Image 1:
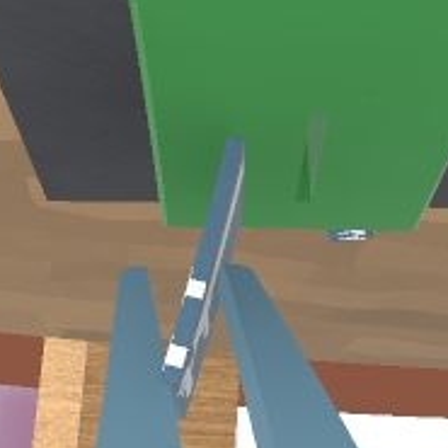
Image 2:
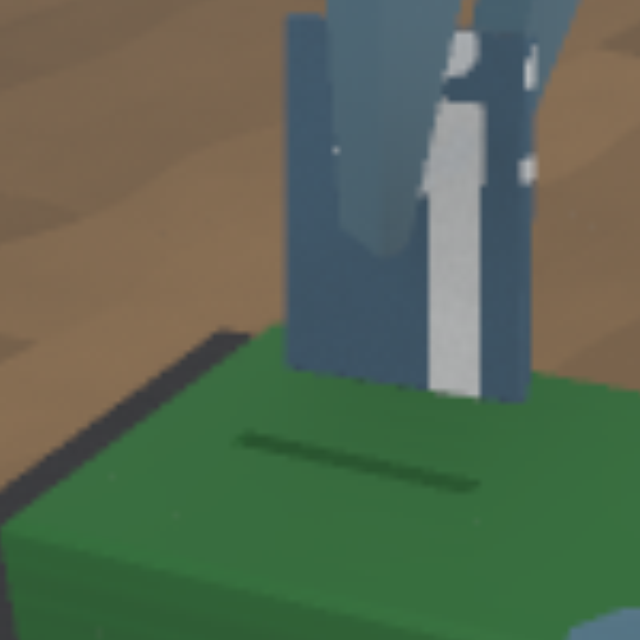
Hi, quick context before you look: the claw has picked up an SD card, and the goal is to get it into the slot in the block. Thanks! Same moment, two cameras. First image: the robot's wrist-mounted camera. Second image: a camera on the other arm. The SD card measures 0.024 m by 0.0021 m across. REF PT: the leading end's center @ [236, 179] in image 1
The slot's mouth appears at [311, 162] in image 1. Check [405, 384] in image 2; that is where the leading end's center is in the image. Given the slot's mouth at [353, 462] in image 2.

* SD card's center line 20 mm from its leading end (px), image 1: [199, 314]
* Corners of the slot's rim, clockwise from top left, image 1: [310, 114], [329, 114], [310, 202], [295, 201]
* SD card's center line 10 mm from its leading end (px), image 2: [406, 274]
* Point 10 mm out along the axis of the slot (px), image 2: [342, 359]
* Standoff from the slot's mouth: 2.4 mm
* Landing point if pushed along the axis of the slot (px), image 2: [407, 408]
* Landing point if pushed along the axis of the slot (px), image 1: [236, 164]
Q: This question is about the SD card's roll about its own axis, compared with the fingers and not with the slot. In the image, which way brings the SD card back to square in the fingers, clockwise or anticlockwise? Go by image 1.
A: clockwise
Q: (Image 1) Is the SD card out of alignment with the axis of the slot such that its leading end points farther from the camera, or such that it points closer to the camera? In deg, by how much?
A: 1° closer
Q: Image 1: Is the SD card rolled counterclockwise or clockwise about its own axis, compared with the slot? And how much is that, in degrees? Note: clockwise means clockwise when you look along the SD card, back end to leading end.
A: 1° counterclockwise
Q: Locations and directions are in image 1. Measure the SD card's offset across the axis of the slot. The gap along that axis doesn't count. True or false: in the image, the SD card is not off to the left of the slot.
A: False
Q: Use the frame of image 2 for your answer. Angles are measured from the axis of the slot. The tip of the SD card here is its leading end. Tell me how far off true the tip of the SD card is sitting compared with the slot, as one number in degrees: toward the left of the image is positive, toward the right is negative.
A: 6°
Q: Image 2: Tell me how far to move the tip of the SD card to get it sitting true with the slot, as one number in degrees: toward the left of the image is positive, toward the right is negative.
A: -6°
